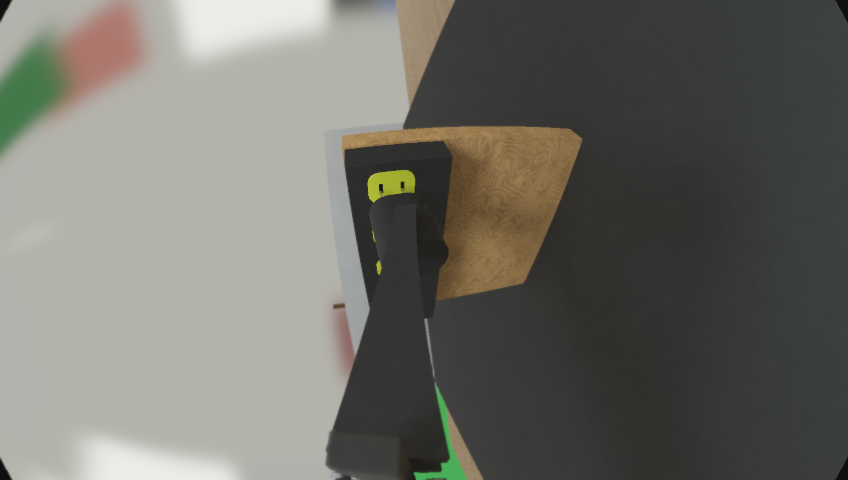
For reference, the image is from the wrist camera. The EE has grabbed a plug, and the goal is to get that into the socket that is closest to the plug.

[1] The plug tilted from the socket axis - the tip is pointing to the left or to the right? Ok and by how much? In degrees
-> 3° left

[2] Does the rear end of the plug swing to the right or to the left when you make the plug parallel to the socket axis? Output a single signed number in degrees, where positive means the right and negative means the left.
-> -3

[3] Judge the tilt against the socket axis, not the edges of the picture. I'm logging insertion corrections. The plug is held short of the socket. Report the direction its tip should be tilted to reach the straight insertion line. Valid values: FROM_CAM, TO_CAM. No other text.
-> TO_CAM

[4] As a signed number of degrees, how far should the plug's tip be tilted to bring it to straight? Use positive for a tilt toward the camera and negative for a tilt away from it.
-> +6°

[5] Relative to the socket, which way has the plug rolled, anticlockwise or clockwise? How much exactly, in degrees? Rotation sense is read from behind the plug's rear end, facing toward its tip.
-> 1° anticlockwise

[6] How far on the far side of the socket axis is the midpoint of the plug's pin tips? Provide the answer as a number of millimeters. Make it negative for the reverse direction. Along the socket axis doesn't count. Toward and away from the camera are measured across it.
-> 2.6
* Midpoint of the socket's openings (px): (391, 187)
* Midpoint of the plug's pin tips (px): (391, 193)
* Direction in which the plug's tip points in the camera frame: [-0.27, -0.62, 0.74]
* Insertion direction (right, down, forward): [-0.22, -0.70, 0.68]
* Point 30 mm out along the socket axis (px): (400, 221)
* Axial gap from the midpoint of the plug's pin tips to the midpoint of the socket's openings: 2.2 mm
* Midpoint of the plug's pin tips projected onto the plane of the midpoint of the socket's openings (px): (390, 191)
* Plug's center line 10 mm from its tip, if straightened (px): (393, 204)
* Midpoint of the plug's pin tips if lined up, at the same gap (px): (392, 189)
